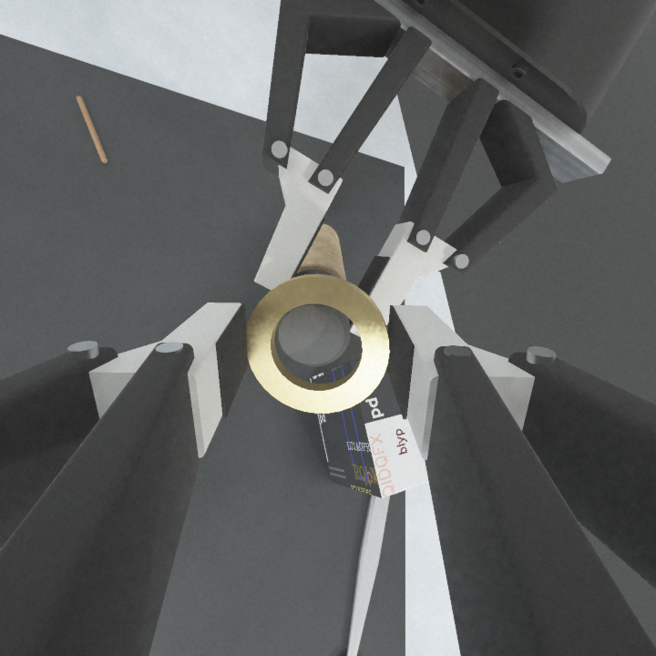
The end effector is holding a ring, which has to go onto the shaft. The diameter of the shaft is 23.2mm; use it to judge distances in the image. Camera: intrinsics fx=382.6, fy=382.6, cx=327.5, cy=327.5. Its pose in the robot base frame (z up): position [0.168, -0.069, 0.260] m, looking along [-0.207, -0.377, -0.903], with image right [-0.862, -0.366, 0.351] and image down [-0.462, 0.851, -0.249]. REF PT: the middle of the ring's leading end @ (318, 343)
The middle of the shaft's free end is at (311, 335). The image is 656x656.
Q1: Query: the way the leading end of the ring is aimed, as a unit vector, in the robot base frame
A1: [-0.16, -0.66, -0.73]
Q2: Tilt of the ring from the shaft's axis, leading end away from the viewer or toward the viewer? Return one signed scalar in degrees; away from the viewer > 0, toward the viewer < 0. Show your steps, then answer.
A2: Leading end at (318, 343)
10 mm back along its center line: (312, 356)
If it were straight, that would be at (317, 360)
The difference has a component of 3.1 px toward the viewer
At about 3.44 px/mm, that's 3.1 / 3.44 = 0.9 mm
Its tail end leans asin(0.9 / 10) = 5° that way, so its leading end points away from the viewer
So: 5
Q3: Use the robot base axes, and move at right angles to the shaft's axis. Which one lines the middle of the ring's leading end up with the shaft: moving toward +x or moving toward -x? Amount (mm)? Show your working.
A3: Move to the right ≈ -2.1 mm, along [-0.89, -0.33, 0.31]
Move away from the viewer ≈ -0.1 mm, along [-0.45, 0.65, -0.61]
x: -2.1 × -0.89 + -0.1 × -0.45 = 1.9 mm
So: +x, 1.9 mm
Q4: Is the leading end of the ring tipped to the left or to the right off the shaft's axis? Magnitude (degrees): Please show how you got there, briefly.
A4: Leading end at (318, 343)
10 mm back along its center line: (312, 356)
If it were straight, that would be at (317, 360)
The difference has a component of 5.3 px to the left
At about 3.89 px/mm, that's 5.3 / 3.89 = 1.4 mm
Its tail end leans asin(1.4 / 10) = 8° that way, so its leading end points to the right
So: Right, 8 deg
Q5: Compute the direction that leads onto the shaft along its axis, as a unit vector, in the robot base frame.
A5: [0.00, -0.68, -0.73]
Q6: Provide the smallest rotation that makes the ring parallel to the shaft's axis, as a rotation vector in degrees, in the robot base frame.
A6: [-1, -7, 6]
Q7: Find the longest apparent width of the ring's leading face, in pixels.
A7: 139 px
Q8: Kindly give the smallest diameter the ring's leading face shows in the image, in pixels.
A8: 129 px
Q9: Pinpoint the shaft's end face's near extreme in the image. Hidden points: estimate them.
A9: (313, 305)
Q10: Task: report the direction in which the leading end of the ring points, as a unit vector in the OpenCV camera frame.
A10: [0.12, -0.30, 0.94]
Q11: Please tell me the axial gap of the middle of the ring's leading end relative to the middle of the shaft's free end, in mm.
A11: 4.5 mm
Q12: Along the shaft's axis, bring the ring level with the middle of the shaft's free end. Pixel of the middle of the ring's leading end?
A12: (318, 336)
